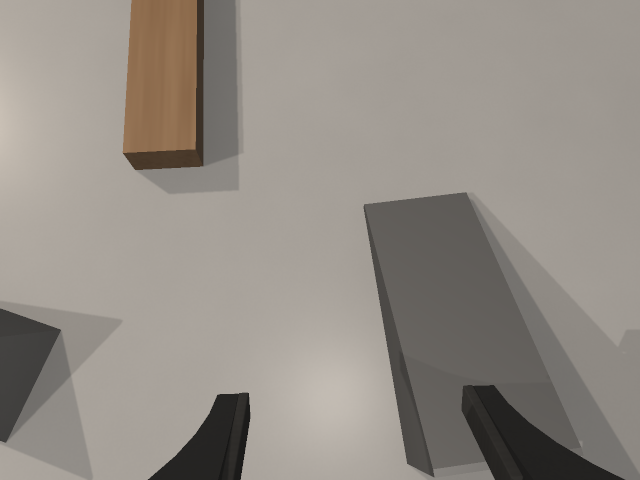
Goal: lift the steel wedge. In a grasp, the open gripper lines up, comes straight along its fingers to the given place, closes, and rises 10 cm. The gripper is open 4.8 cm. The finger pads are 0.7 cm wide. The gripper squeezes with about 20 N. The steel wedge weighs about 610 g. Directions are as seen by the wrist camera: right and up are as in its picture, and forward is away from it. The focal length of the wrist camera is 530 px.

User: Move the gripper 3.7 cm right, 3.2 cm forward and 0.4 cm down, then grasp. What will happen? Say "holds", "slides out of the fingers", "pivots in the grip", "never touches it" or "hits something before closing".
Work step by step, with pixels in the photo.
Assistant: Open fingertips: (393, 382) and (560, 377)
Their height above the table: 2.9 cm
Way in: clear.
The fingers overlap it by 1.1 cm from their tips.
Width at the pads: 3.9 cm
Once gripped, the pads press on it about 5° from head-on.
Weight: about 610 g
Center of mass: (455, 351)
The pads can hold that.
Answer: holds
